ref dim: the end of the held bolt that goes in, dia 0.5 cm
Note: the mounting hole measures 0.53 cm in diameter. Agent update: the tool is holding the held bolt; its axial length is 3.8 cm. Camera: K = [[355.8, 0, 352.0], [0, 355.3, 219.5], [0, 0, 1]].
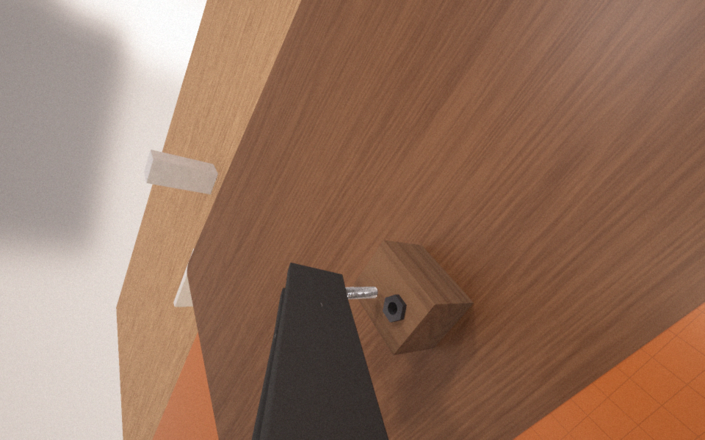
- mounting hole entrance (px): (392, 308)
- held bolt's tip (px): (374, 292)
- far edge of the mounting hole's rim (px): (387, 308)
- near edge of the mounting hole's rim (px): (397, 308)
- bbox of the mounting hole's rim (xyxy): [387, 301, 397, 314]
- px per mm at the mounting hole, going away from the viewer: 1.8
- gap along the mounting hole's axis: 2 mm
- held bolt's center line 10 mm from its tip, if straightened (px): (357, 292)
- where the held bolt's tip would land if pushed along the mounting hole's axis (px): (377, 292)
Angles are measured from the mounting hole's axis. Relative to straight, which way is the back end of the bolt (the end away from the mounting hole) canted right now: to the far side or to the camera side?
Far side
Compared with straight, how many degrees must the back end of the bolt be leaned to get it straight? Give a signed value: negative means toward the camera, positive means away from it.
-8°
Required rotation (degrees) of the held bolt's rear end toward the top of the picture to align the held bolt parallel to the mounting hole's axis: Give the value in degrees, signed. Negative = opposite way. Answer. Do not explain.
1
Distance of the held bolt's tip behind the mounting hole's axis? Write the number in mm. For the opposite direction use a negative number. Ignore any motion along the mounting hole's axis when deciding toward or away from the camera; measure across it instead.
9
